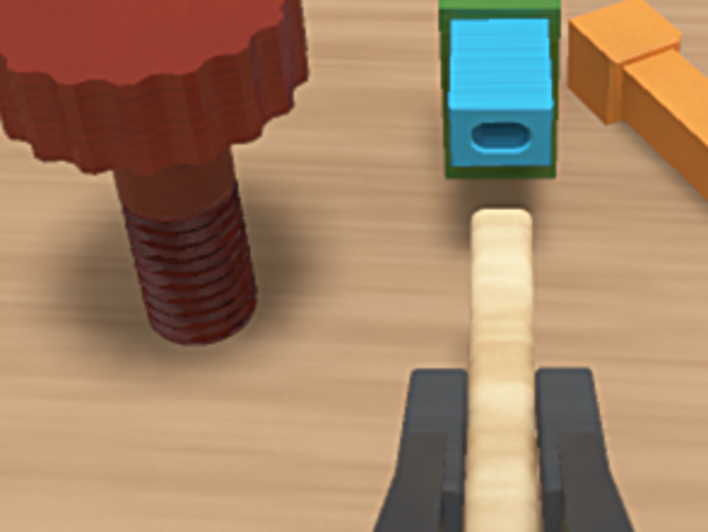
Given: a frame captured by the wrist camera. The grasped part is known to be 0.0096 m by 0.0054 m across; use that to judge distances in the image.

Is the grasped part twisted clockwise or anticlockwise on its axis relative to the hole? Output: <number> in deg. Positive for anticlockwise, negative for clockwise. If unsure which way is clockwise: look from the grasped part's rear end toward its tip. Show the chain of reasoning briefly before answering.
Across its tip, its midline runs from (471, 220) to (531, 220)
Matched to the hole, that would run from (471, 220) to (531, 220)
So it's rolled about 0°
Answer: 0
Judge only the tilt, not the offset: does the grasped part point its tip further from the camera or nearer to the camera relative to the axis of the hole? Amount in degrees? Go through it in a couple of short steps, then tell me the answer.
Tip at (501, 220)
50 mm back along its center line: (501, 509)
If it were straight, that would be at (504, 481)
The difference has a component of 29.8 px further from the camera
At about 4.57 px/mm, that's 29.8 / 4.57 = 6.5 mm
Its rear end leans asin(6.5 / 50) = 7° that way, so its tip points nearer to the camera
Answer: nearer, 7°
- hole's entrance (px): (501, 137)
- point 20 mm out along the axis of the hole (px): (502, 217)
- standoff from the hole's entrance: 21.6 mm
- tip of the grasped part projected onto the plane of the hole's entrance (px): (500, 133)
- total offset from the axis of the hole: 0.9 mm
